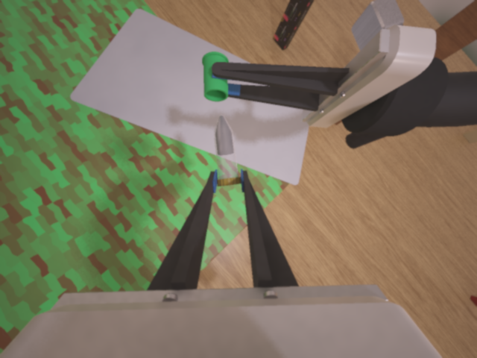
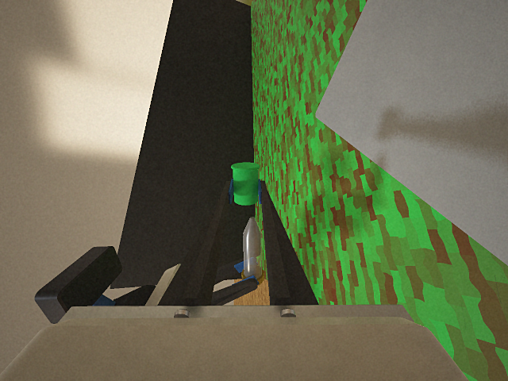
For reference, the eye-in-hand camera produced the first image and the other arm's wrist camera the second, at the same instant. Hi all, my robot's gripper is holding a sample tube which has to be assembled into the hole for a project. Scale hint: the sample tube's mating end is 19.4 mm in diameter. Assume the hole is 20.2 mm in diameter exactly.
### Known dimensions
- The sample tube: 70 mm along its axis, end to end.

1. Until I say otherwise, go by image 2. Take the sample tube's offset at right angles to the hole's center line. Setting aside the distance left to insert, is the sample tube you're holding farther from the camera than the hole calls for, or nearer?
Nearer

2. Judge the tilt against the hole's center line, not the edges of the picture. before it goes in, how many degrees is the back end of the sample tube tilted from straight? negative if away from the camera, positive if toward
+6°

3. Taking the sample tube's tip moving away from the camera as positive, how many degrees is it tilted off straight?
6°

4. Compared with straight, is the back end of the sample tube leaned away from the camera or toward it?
Toward the camera

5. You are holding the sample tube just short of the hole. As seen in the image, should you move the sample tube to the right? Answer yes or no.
No

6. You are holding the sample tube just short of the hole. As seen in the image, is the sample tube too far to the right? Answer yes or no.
Yes

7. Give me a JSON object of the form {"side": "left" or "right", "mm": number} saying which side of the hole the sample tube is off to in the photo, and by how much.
{"side": "right", "mm": 6}
